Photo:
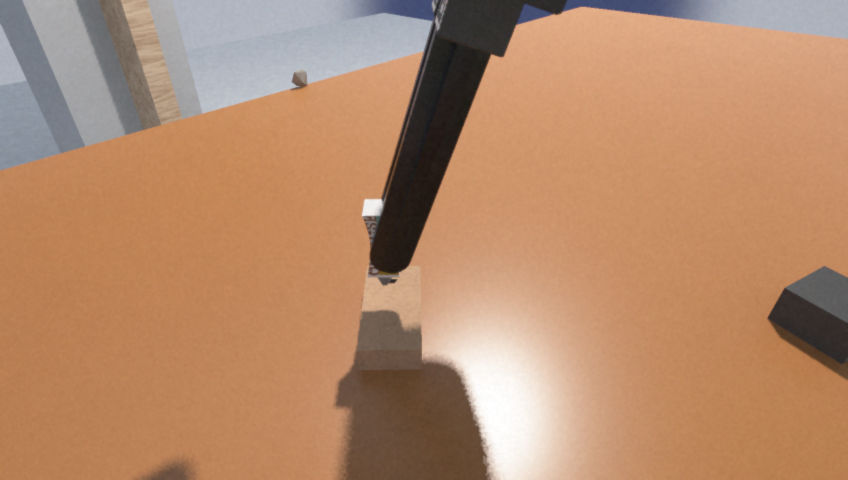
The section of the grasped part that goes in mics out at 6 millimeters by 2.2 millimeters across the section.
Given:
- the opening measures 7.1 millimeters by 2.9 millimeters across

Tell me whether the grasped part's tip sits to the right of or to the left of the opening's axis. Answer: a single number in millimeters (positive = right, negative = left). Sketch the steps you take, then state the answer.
Tip at [385, 284], opening at [389, 281]
Gap along the axis ≈ 9.0 mm
Pushed straight in, it lands at [385, 301]
Its miss has a component of 4.6 px left
Scale that way ≈ 2.32 px/mm
Offset = 4.6 / 2.32 = 2.0 mm
Answer: -2.0

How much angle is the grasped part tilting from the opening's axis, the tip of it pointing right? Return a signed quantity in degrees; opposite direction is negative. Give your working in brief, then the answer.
Tip at [385, 284]
30 mm back along its center line: [381, 223]
If it were straight, that would be at [381, 223]
The difference has a component of 0.0 px left
At about 2.68 px/mm, that's 0.0 / 2.68 = 0.0 mm
Its top leans asin(0.0 / 30) = 0° that way
Answer: 0

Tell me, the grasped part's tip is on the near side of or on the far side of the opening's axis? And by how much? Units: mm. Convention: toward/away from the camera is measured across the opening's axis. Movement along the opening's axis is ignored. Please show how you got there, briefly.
Tip at [385, 284], opening at [389, 281]
Gap along the axis ≈ 9.0 mm
Pushed straight in, it lands at [385, 301]
Its miss has a component of 19.6 px to the near side
Scale that way ≈ 1.52 px/mm
Offset = 19.6 / 1.52 = 12.9 mm
Answer: Near side, 12.9 mm
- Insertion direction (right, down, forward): [0.00, 0.82, 0.57]
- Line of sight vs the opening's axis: 50°
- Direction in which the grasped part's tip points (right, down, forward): [0.00, 0.82, 0.57]
